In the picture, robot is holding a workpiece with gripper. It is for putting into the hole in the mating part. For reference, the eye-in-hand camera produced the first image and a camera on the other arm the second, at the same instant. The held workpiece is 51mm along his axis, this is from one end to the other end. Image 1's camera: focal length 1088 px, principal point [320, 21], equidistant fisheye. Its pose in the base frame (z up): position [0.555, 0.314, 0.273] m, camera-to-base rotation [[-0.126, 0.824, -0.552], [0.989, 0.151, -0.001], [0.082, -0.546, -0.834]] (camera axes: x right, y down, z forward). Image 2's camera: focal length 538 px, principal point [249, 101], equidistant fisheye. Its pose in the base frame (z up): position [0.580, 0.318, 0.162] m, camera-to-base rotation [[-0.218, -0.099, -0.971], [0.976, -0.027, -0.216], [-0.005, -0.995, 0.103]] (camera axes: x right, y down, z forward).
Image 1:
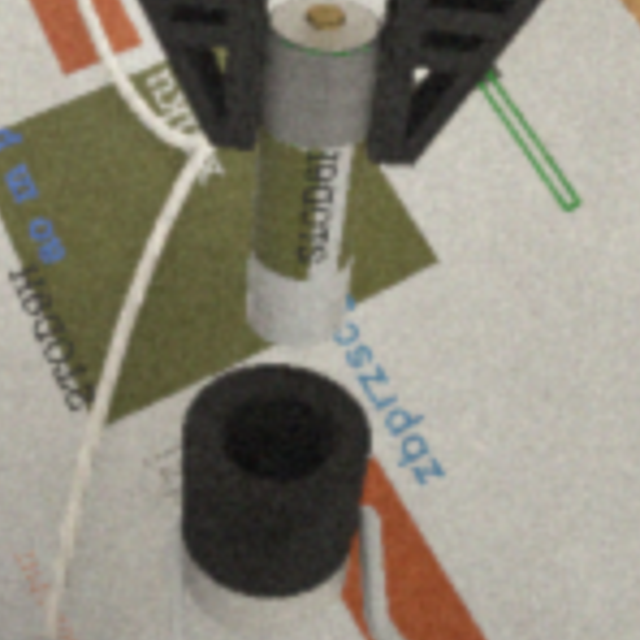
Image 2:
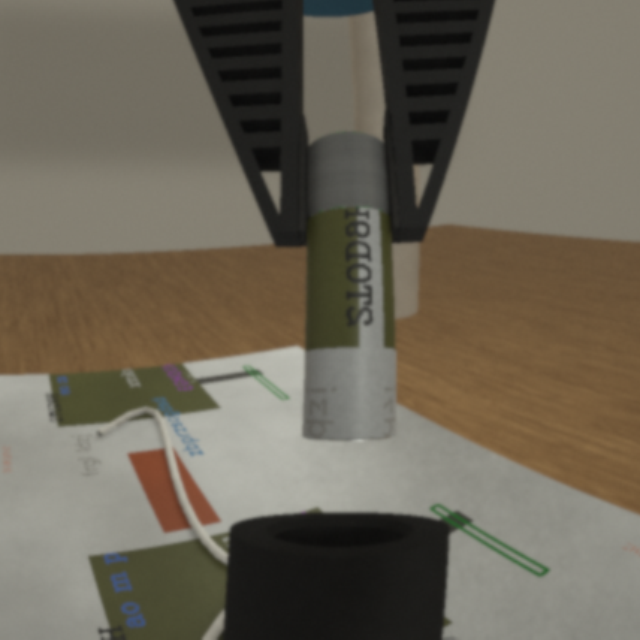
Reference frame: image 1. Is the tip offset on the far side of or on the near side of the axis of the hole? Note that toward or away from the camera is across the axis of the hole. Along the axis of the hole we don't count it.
Far side

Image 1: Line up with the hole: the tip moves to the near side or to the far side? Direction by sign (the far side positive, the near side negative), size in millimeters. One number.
-12.8

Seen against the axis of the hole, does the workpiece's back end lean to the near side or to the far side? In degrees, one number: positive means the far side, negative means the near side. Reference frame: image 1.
0

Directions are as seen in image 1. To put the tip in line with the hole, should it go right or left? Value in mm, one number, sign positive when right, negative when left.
-0.8

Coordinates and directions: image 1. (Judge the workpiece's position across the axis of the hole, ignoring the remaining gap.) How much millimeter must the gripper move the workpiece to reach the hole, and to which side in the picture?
0.8 mm to the left

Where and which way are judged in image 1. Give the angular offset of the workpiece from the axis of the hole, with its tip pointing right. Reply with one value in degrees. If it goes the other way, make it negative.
0
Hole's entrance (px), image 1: [277, 432]
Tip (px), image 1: [294, 314]
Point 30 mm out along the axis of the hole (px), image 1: [291, 287]
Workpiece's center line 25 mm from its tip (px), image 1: [308, 183]
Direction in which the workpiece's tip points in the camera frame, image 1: [-0.09, 0.86, 0.50]
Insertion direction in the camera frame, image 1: [-0.09, 0.87, 0.49]
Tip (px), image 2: [349, 438]
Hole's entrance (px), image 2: [339, 530]
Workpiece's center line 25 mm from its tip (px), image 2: [349, 285]
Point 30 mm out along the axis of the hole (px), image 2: [344, 315]
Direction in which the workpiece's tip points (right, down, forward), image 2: [-0.05, 0.84, -0.54]
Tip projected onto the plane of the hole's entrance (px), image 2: [346, 513]
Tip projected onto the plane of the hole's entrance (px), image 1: [289, 369]
